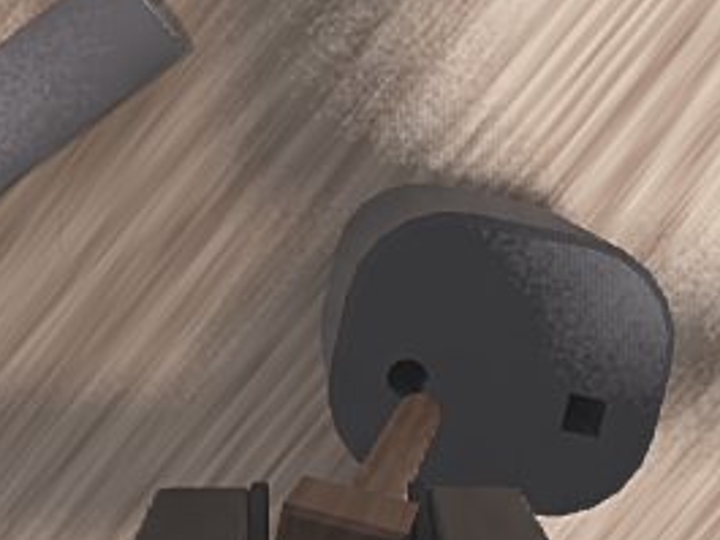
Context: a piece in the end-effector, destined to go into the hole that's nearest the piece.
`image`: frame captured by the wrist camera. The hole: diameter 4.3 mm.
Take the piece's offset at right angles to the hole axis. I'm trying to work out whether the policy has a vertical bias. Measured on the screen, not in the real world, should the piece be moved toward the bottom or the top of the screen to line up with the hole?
Bottom

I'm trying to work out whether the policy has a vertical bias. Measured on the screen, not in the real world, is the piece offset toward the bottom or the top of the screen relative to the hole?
Top
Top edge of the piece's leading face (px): (418, 393)
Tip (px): (418, 415)

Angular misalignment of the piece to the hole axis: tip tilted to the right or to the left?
Right

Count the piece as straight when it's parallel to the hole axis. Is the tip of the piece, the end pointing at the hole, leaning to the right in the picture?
Yes
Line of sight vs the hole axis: 12°
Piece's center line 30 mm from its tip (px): (374, 497)
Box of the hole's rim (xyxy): [387, 358, 427, 398]
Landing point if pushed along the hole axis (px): (401, 368)
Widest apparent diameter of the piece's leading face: 44 px
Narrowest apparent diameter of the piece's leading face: 43 px
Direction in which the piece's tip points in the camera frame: [0.18, -0.10, 0.98]
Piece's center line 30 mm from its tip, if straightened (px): (451, 506)
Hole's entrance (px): (407, 378)
